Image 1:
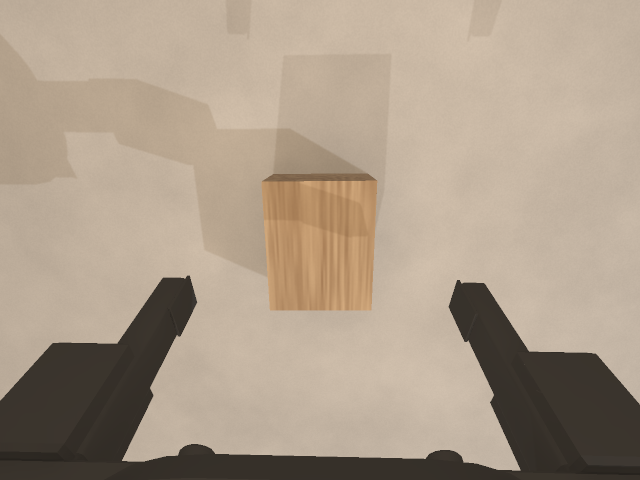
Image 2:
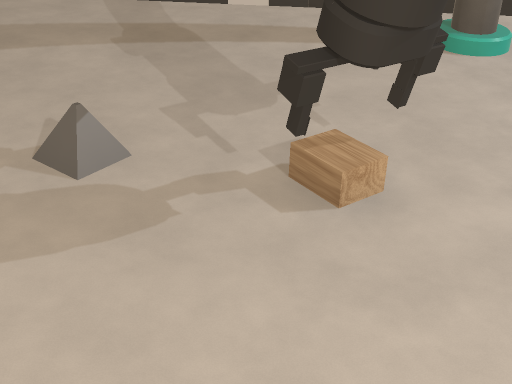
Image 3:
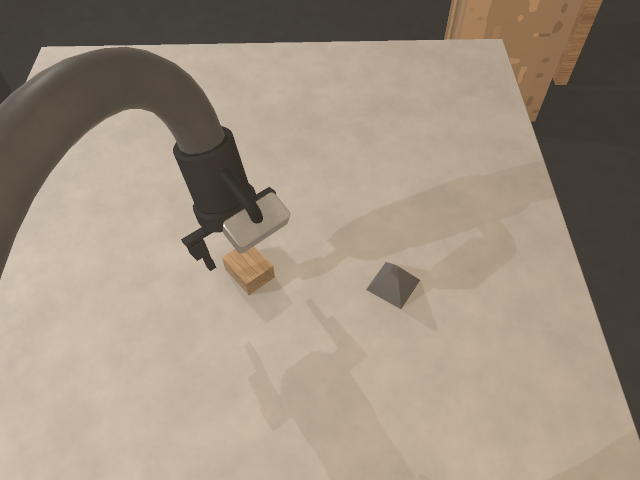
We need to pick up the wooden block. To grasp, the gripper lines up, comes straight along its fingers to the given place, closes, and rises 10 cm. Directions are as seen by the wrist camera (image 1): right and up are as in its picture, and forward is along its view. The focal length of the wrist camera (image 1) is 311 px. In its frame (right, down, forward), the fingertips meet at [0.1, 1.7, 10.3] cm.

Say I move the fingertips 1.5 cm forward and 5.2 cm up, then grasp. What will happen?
The fingers miss it, and close on air.

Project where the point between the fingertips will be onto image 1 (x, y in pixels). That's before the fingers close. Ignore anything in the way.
[322, 148]

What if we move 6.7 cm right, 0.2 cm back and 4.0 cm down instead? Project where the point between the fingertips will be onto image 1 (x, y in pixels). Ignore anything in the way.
[529, 414]

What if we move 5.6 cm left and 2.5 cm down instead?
[153, 365]
